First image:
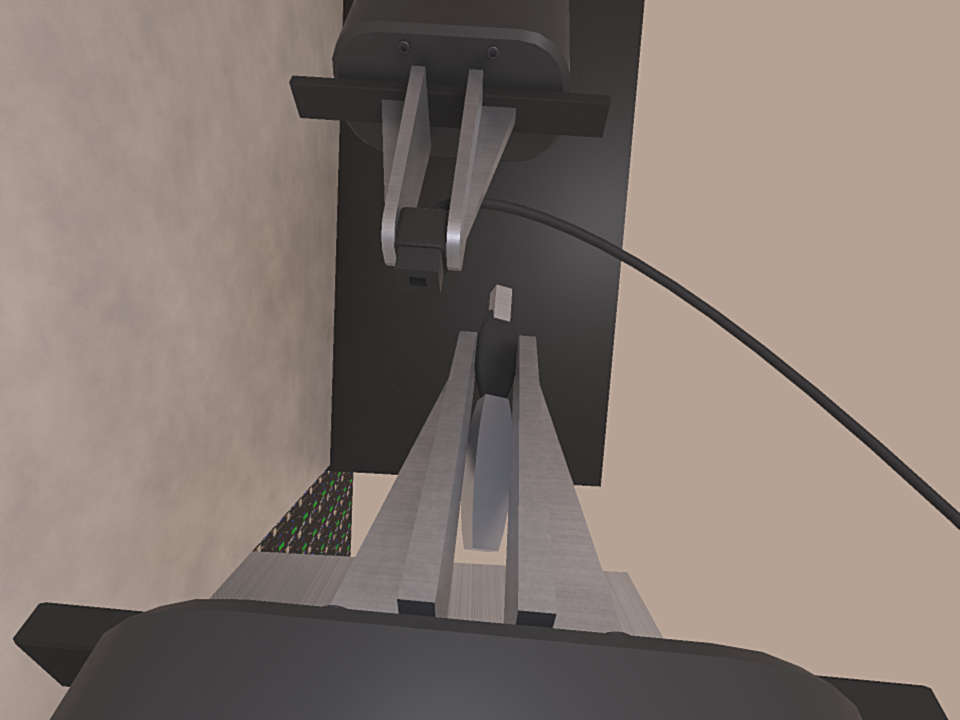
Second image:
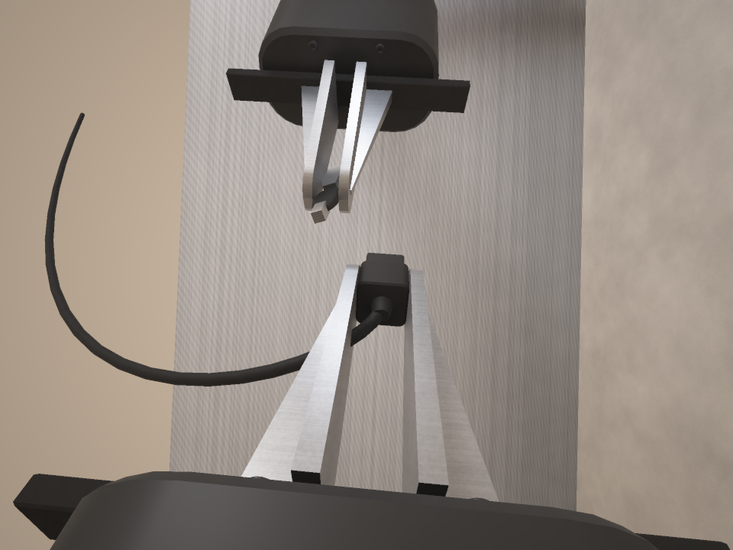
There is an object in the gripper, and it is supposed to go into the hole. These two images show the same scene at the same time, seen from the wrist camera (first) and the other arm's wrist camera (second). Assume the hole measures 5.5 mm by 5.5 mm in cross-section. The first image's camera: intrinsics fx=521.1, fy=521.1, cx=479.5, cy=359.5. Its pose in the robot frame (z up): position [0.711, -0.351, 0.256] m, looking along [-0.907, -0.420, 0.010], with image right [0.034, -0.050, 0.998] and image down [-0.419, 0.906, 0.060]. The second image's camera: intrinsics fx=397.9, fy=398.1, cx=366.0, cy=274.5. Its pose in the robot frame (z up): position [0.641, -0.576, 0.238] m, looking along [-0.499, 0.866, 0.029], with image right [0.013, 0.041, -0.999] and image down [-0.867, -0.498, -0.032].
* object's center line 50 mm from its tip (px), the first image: (487, 462)
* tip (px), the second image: (318, 216)
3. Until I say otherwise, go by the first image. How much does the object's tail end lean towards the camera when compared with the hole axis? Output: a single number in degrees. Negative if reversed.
-1
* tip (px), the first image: (501, 290)
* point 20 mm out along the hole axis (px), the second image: (386, 247)
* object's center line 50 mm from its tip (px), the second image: (336, 180)
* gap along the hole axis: 10.7 mm
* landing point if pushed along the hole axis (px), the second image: (312, 227)
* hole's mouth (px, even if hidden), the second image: (384, 270)
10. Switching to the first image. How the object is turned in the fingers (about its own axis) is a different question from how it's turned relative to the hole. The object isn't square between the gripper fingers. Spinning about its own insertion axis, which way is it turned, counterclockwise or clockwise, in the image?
clockwise
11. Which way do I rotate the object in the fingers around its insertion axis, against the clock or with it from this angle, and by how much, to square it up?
Against the clock, 20°
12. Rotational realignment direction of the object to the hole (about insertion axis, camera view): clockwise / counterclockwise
counterclockwise
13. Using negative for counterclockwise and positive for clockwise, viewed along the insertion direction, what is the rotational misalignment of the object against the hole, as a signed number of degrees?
+20°
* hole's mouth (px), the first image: (418, 282)
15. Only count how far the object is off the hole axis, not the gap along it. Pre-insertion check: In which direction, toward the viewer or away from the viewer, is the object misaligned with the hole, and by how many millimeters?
Toward the viewer, 18.1 mm
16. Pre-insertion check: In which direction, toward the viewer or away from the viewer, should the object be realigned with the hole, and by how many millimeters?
Away from the viewer, 18.1 mm
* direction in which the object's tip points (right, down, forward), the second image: [-0.07, 0.49, -0.87]
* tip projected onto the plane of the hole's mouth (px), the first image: (503, 260)
